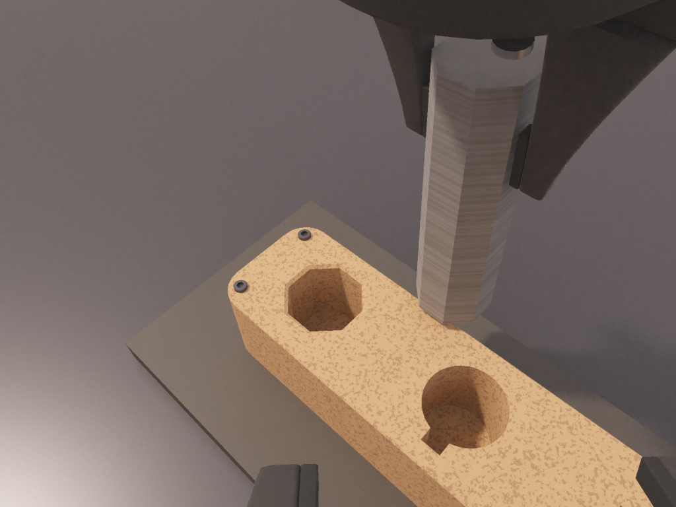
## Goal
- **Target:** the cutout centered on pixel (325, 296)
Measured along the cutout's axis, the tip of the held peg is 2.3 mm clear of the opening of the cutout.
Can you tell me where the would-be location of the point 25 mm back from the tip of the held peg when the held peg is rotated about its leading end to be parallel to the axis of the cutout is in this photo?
[465, 239]
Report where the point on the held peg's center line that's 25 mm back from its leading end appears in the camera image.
[461, 236]
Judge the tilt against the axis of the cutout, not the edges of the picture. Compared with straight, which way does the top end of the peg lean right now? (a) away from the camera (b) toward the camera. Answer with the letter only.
a
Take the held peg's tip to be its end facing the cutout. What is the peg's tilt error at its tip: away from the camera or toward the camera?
The tip is off by 2° toward the camera.
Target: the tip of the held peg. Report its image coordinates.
[452, 293]
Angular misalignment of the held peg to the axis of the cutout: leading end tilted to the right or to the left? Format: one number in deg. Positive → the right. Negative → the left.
2
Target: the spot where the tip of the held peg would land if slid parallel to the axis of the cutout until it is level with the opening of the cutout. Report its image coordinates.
[451, 298]
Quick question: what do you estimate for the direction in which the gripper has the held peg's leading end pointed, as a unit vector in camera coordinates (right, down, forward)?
[0.07, 0.65, 0.76]
